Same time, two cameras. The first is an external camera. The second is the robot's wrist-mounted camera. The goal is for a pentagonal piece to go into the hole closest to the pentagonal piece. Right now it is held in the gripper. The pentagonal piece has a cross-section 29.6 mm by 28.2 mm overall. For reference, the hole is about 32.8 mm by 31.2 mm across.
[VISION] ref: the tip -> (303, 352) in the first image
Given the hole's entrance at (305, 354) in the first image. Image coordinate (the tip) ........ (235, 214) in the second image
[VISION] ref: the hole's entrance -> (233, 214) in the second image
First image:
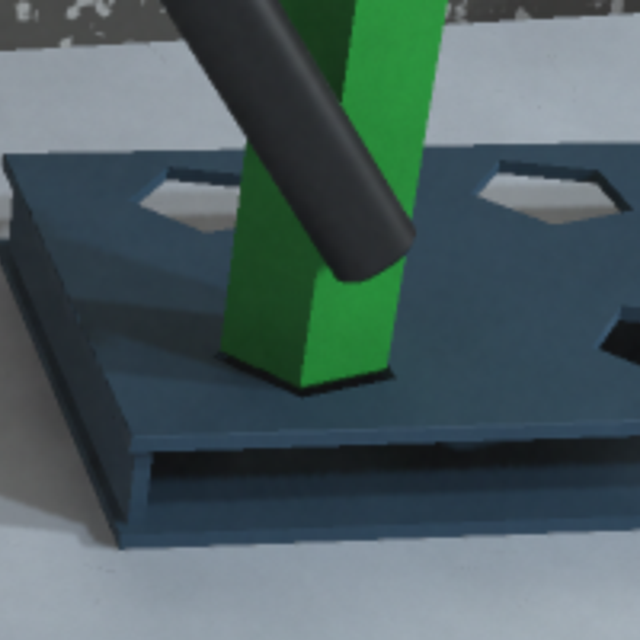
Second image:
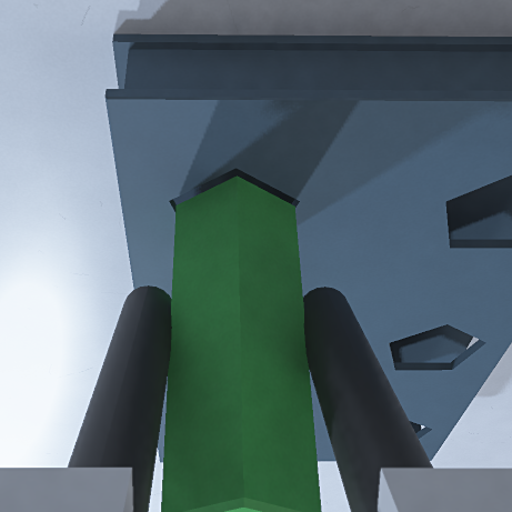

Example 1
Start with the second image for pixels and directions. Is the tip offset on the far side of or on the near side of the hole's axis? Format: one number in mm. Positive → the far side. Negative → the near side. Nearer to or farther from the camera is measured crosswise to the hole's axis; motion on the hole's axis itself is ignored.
0
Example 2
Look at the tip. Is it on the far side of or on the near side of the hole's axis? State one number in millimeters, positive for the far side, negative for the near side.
0
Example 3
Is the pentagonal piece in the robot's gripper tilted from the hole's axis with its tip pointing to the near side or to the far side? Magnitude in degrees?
0.4° to the far side
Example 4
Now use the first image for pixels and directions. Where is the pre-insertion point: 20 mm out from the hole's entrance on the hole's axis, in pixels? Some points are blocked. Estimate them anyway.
(321, 251)
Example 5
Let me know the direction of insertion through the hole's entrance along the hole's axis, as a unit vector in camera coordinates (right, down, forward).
[-0.03, 0.81, 0.58]
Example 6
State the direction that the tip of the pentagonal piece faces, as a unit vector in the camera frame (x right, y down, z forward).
[-0.03, 0.81, 0.59]
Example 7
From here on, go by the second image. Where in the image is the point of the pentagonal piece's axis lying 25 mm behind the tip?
(236, 296)
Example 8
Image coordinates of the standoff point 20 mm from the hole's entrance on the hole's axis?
(235, 279)
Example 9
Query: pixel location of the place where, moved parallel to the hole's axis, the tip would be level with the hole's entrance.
(235, 213)
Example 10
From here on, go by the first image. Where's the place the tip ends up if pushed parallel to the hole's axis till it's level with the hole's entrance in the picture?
(302, 354)
